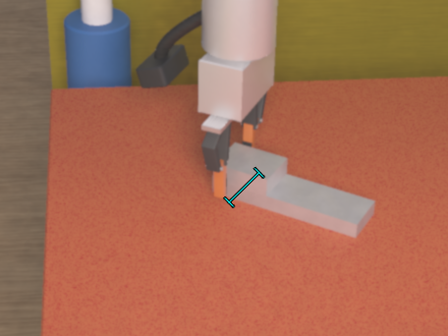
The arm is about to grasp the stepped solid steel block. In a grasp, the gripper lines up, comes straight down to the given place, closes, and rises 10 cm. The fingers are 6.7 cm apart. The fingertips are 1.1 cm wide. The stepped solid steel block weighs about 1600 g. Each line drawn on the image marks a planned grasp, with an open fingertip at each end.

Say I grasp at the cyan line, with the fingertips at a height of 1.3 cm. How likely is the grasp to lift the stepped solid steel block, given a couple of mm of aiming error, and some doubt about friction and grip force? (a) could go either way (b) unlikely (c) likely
b
